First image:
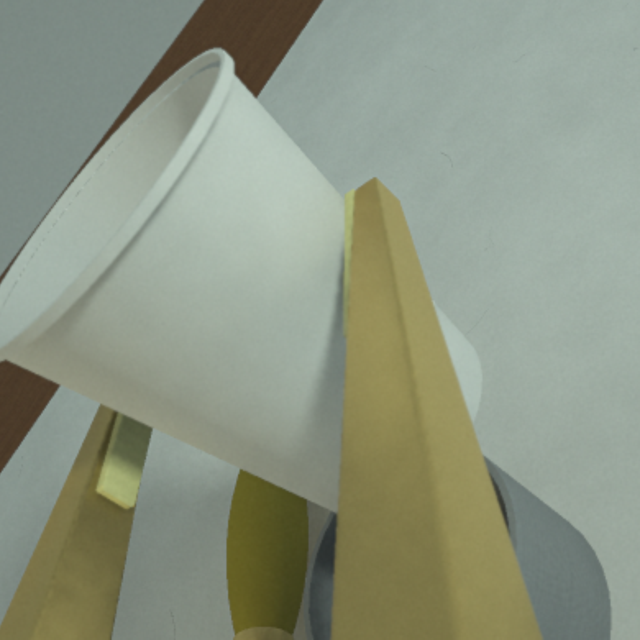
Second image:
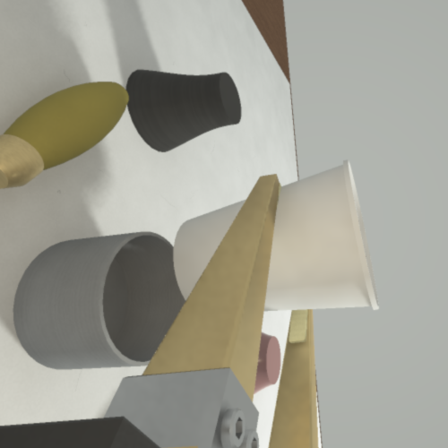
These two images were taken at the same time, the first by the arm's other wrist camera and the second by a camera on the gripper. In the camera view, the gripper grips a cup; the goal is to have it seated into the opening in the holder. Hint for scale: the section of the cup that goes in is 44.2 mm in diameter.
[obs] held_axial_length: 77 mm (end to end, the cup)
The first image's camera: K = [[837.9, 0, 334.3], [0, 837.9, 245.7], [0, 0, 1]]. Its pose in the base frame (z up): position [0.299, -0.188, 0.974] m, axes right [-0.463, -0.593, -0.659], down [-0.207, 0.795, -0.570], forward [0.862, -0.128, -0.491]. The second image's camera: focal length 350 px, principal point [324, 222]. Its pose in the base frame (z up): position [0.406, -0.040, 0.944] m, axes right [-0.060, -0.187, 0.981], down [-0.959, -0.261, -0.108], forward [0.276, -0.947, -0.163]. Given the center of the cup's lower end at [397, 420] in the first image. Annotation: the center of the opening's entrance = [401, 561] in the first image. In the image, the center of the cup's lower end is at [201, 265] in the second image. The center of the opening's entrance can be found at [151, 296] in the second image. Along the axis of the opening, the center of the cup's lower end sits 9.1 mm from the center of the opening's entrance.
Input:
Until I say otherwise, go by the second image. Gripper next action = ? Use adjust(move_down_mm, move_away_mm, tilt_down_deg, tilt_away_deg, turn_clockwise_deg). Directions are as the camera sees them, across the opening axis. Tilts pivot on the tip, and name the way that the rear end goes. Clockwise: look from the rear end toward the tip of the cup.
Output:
adjust(11.0, -23.4, 5, -1, 0)
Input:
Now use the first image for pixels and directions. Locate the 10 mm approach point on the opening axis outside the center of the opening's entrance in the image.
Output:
[369, 540]
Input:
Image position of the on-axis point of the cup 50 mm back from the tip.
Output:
[215, 282]
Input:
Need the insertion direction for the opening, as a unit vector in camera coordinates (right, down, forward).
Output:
[0.66, 0.57, 0.49]
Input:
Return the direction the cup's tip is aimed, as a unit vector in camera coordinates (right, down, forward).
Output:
[0.70, 0.59, 0.40]
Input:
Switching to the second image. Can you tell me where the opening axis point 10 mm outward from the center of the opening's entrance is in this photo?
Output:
[174, 294]
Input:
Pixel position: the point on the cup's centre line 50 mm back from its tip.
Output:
[304, 245]
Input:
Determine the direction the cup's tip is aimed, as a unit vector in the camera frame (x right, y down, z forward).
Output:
[-0.97, 0.20, 0.13]
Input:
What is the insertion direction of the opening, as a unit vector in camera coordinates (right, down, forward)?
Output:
[-0.98, 0.11, 0.16]
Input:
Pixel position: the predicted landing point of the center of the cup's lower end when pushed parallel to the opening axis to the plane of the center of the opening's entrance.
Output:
[183, 267]
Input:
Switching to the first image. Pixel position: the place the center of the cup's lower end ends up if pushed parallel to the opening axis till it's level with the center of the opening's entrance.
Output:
[424, 440]
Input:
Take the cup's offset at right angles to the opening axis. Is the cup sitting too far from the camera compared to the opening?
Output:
Yes
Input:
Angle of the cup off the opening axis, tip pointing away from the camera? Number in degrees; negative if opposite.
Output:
-6
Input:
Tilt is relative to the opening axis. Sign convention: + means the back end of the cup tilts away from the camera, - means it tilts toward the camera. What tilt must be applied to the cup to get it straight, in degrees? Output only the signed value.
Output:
-6
